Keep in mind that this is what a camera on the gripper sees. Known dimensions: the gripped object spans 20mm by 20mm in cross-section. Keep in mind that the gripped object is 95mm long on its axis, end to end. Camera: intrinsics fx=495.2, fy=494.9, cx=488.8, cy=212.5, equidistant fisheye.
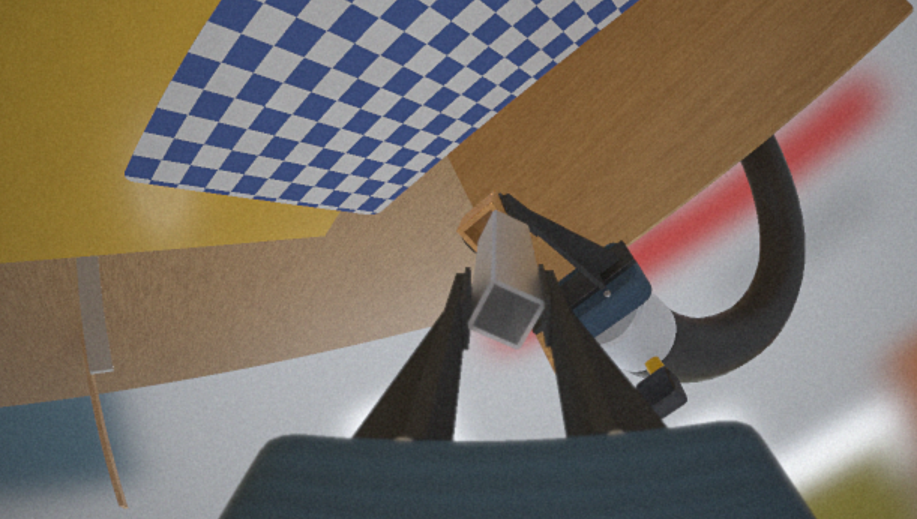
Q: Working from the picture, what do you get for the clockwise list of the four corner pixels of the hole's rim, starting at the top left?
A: [463, 232], [490, 209], [515, 236], [488, 257]

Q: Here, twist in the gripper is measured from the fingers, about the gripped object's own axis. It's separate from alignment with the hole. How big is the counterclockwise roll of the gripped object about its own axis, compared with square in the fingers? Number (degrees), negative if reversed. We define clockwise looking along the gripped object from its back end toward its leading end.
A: -28.3

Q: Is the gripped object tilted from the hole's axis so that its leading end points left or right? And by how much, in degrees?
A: left, 3.7°

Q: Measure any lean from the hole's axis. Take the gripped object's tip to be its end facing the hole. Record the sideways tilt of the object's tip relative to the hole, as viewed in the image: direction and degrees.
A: Left, 3.7°

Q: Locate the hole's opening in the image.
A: [489, 234]

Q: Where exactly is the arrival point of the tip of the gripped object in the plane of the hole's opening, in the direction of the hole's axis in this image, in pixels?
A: [506, 217]

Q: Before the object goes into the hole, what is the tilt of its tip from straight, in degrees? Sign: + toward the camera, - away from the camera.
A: -5.3°

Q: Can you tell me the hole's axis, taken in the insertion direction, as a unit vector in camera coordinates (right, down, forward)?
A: [0.10, -0.31, 0.95]

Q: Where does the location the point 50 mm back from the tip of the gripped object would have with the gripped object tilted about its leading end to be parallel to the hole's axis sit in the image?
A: [494, 276]

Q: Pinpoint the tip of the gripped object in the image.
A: [503, 234]

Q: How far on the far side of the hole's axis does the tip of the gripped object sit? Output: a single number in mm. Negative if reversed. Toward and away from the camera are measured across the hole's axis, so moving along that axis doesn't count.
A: -12.2

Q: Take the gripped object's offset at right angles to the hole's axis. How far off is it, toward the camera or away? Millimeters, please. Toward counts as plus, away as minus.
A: +12.2 mm

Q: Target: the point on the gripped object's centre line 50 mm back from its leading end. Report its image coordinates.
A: [504, 268]

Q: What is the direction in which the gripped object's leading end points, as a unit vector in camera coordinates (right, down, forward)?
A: [0.02, -0.24, 0.97]

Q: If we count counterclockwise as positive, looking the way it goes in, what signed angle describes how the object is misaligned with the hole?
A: 22.2°

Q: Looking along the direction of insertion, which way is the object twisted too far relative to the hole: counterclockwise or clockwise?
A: counterclockwise

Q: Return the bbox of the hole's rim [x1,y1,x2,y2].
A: [463, 209, 515, 257]
